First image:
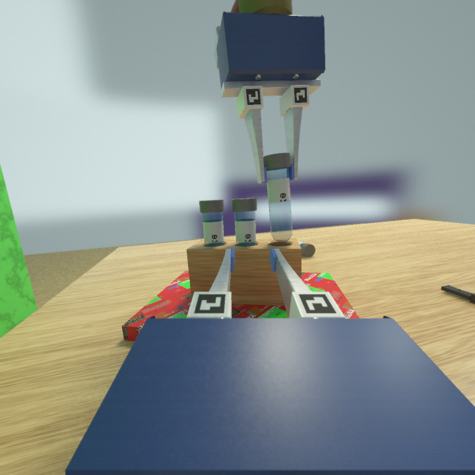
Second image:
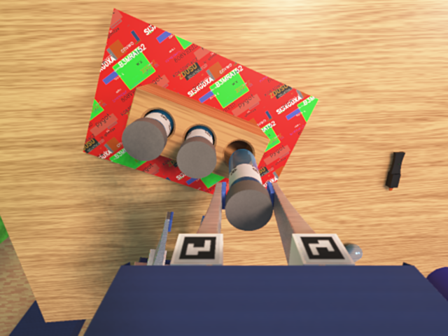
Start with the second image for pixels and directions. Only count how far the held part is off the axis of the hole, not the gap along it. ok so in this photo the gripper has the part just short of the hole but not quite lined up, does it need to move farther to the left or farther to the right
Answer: farther to the left
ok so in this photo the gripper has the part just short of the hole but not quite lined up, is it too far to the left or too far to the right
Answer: too far to the right
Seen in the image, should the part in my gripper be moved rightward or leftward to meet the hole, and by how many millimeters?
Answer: Leftward, 2 mm
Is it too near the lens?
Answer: No
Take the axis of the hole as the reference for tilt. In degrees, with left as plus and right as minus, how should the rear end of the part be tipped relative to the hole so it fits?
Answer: -4°
